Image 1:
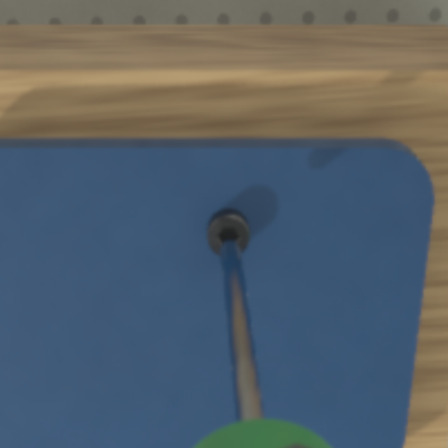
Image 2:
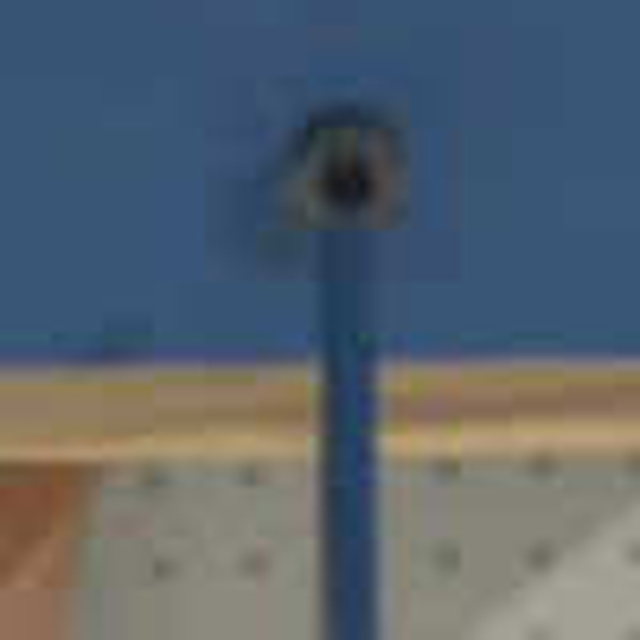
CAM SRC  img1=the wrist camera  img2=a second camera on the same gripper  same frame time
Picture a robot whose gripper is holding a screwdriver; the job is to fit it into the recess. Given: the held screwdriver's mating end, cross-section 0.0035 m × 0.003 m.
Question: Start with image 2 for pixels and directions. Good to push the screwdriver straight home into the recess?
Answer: Yes. It's lined up and straight, so guide it straight in.
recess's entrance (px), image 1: [228, 237]
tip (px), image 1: [230, 249]
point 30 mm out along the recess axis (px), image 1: [235, 296]
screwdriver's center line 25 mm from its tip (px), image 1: [236, 300]
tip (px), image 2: [347, 230]
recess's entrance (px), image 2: [346, 187]
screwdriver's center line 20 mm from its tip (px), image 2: [348, 366]
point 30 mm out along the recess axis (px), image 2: [348, 389]
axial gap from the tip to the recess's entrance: 6.9 mm
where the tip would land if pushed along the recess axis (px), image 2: [346, 188]
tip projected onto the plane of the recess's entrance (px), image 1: [228, 236]
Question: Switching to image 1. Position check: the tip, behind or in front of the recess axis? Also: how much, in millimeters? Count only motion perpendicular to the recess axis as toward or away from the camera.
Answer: 0.0 mm
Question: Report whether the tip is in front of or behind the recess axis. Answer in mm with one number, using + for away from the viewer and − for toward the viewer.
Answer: 0.0
